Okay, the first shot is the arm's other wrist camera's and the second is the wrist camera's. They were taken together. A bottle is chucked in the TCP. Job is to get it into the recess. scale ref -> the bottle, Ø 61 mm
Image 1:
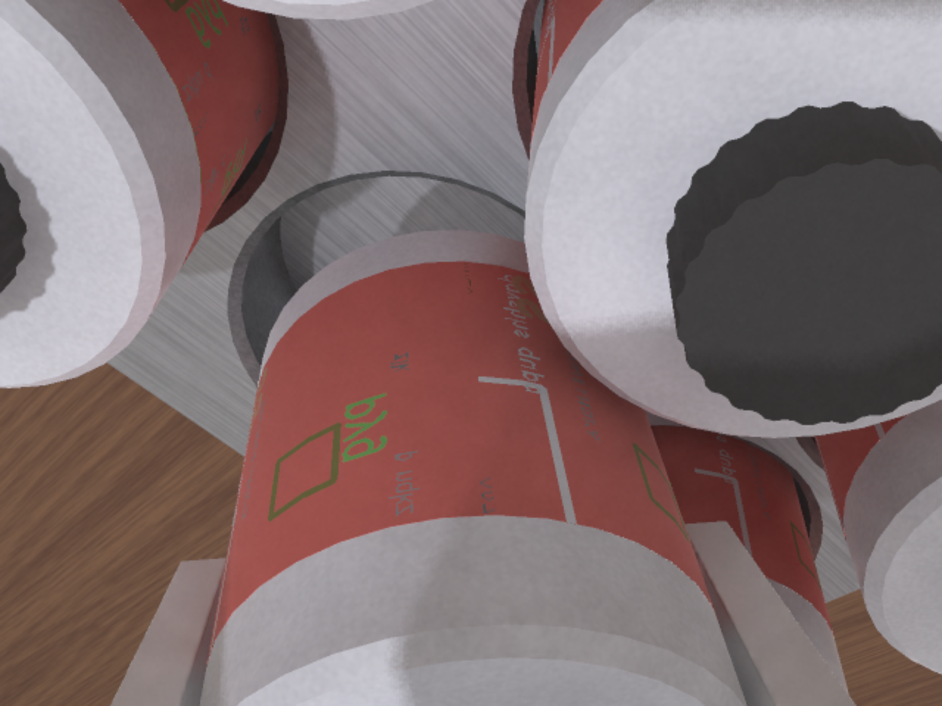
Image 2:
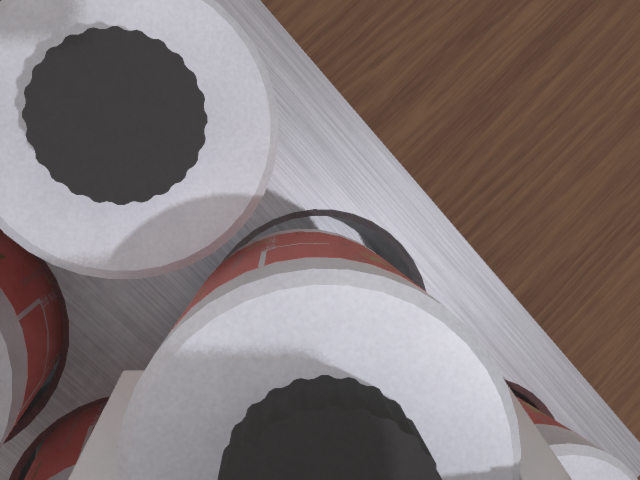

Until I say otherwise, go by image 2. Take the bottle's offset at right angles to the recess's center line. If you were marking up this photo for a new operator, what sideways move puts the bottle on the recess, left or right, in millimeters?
Right, 7 mm

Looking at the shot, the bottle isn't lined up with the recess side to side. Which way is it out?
Left

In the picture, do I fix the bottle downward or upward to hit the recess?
Fix it upward in the picture.

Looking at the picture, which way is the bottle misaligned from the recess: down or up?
Down

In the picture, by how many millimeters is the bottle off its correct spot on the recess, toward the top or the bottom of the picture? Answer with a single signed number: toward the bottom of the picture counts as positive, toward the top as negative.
+1 mm

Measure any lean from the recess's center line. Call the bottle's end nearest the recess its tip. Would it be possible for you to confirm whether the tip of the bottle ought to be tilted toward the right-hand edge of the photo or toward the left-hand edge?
It ought to be tilted toward the left-hand edge.
